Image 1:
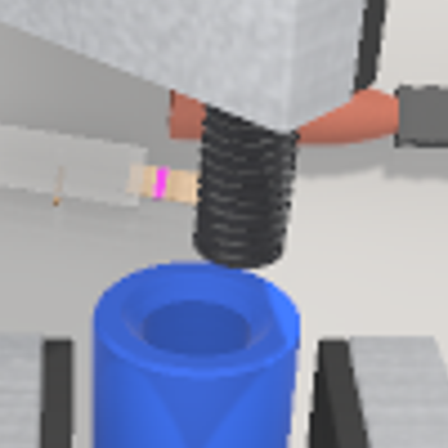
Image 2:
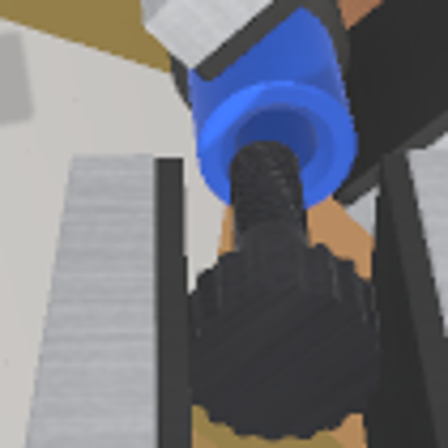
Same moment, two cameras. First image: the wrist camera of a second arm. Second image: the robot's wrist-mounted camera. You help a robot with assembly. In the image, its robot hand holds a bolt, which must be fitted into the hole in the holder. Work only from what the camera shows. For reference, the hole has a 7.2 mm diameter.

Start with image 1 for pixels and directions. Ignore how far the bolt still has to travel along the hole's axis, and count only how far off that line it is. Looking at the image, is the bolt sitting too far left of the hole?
No
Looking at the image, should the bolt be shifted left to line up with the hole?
Yes
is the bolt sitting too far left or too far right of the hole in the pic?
too far right
